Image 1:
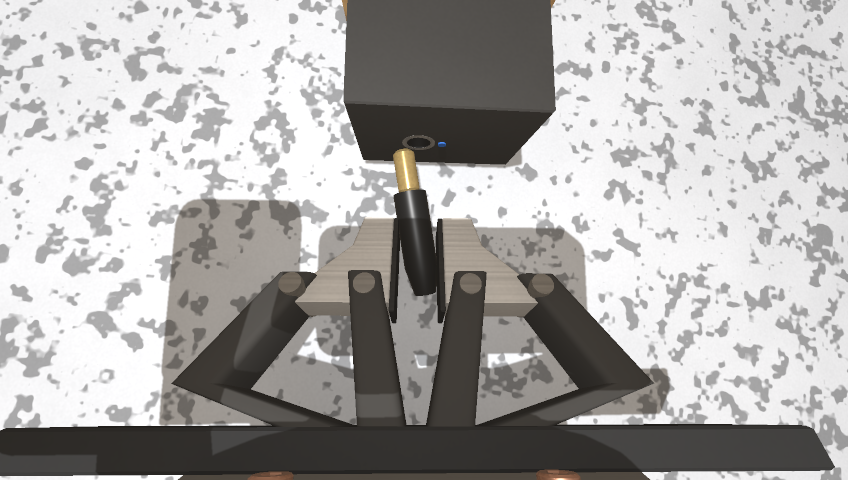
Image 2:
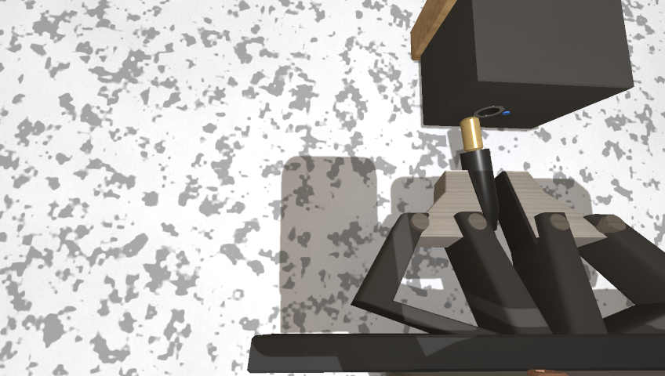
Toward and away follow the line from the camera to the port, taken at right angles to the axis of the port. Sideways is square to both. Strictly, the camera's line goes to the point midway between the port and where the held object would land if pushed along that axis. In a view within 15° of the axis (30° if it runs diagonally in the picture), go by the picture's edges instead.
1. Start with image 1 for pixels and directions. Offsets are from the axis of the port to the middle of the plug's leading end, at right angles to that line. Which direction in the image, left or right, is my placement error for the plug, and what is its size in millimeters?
Left, 4 mm
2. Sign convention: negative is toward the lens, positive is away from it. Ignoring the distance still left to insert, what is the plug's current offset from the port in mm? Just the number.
4
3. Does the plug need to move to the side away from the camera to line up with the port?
No
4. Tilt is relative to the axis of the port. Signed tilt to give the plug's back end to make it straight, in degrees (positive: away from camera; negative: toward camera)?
-6°
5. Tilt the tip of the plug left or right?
Right
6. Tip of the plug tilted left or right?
Left
